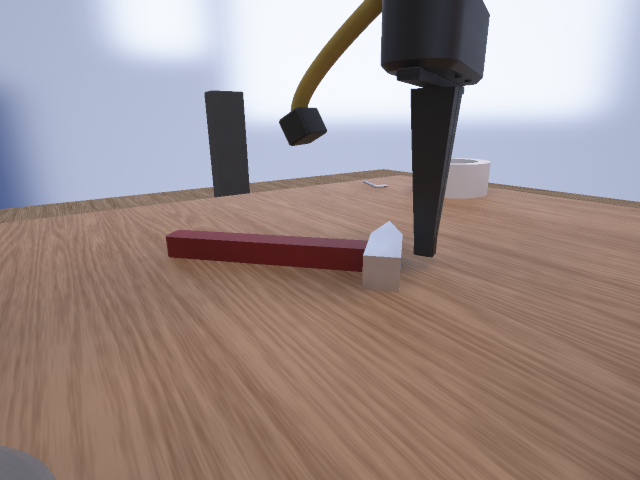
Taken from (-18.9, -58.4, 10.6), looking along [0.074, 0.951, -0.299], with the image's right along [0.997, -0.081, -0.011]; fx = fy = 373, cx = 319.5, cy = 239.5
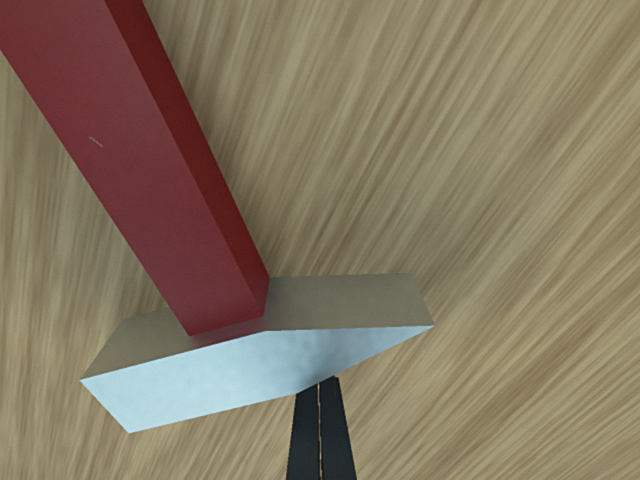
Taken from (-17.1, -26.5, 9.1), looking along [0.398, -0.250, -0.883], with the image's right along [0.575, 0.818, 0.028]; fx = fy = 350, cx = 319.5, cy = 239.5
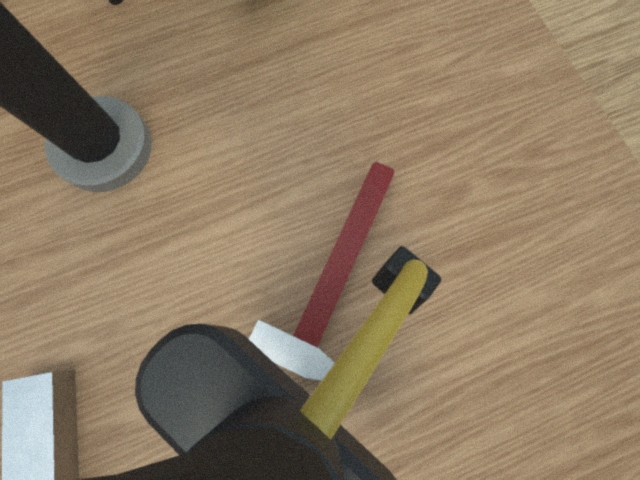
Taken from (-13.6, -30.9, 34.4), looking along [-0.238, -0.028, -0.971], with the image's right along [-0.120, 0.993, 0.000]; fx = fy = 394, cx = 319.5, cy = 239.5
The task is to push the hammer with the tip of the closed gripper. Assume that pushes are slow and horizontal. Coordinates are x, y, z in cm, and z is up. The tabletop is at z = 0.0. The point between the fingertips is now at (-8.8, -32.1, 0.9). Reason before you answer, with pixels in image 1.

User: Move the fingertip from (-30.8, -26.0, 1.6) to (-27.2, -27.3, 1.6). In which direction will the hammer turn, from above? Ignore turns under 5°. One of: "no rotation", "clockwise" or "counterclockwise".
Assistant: Center of mass: (371, 254)
Path: (155, 232) to (193, 235)
The line of the push goes through the center of mass.
That leaves almost no lever to turn it.
Answer: no rotation
